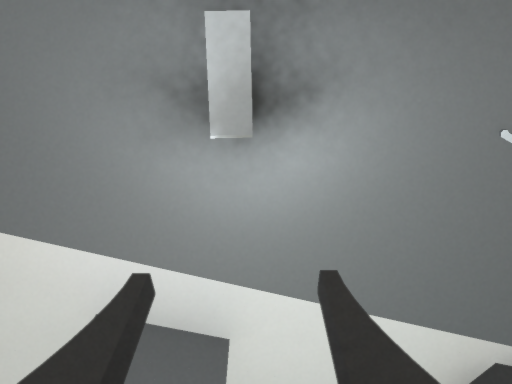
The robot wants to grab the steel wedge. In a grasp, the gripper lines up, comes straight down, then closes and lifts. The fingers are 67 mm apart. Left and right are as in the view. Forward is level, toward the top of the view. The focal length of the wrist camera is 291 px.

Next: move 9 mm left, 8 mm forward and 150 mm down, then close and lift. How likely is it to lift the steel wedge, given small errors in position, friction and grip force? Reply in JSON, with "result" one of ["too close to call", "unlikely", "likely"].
{"result": "too close to call"}

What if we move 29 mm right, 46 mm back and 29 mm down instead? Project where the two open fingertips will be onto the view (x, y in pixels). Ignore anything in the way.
[233, 300] and [350, 298]

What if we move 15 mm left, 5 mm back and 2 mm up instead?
[116, 295] and [281, 293]

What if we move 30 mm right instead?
[227, 282] and [393, 280]

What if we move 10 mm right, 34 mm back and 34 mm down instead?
[199, 278] and [318, 276]

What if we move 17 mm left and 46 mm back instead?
[134, 350] and [273, 348]

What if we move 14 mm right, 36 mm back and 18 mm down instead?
[203, 305] and [332, 303]
